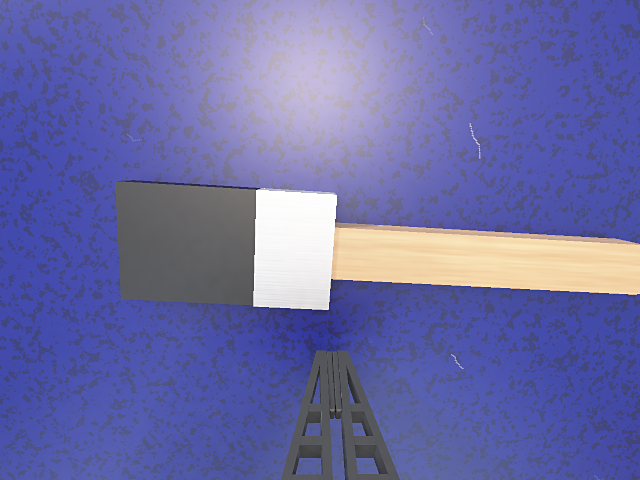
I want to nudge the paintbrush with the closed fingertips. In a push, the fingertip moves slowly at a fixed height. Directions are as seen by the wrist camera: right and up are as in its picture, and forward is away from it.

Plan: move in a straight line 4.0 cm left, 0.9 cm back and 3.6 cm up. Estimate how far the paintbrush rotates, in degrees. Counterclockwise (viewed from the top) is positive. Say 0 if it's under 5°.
-9

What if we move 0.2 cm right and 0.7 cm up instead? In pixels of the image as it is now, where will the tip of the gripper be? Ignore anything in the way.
(336, 335)

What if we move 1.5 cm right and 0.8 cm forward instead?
(370, 348)
